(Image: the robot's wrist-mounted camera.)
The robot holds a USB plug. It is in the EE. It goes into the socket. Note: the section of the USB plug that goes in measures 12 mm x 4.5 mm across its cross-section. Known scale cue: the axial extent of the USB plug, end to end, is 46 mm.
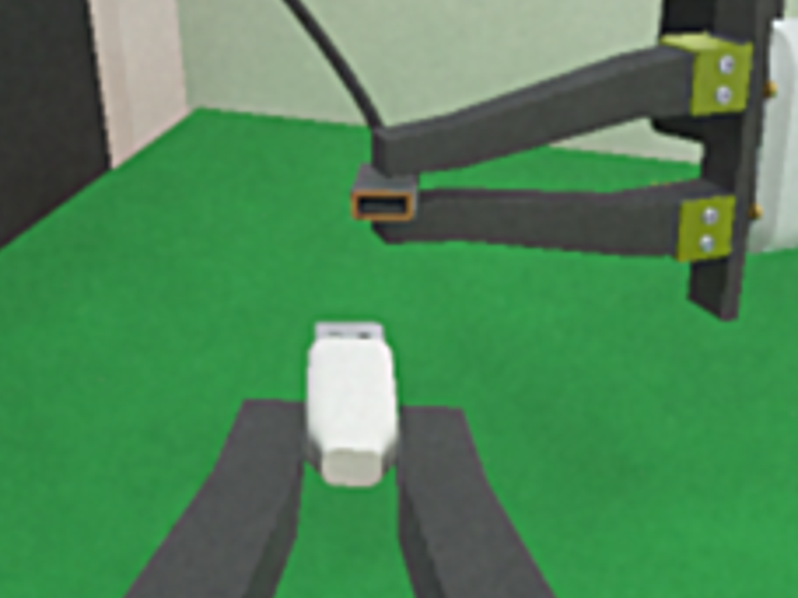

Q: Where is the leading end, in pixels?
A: (349, 334)
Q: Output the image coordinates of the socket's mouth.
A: (382, 205)
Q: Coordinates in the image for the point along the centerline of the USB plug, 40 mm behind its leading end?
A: (351, 446)
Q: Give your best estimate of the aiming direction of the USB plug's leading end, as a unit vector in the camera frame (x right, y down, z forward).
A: [0.00, -0.36, 0.93]
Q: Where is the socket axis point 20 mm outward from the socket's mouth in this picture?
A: (374, 234)
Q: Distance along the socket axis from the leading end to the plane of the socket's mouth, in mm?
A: Can't tell exactly from this far: probably 54 to 82 mm. A closer look would settle it.
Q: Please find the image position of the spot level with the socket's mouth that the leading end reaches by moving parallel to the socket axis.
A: (381, 212)
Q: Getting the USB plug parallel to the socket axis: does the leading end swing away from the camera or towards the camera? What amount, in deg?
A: Towards, 2 degrees
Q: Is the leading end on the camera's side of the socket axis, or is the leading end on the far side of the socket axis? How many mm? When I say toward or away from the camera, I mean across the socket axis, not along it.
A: Far side, 1.7 mm
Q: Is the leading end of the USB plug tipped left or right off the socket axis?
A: Left
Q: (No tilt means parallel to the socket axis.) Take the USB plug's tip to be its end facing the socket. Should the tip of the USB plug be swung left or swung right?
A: It should be swung right.
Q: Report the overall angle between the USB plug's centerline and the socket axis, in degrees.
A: 7 degrees
